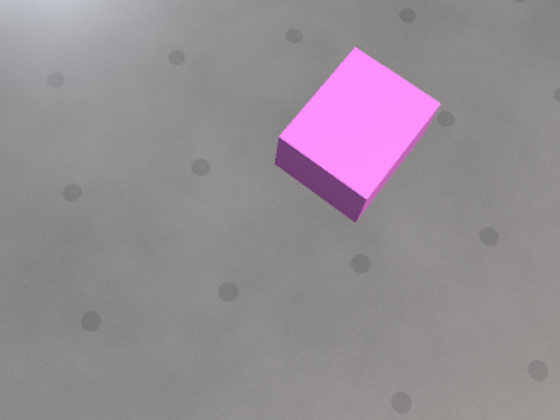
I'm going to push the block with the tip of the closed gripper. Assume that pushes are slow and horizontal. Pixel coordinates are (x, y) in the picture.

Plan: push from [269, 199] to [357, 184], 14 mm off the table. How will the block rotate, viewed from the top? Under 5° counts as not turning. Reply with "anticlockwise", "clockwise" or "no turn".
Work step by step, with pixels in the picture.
In the picture, it goes mostly right.
The center of mass is at [355, 134].
The push's line passes below the center of mass.
Pushing right, below the center of mass, turns it counterclockwise.
Answer: anticlockwise
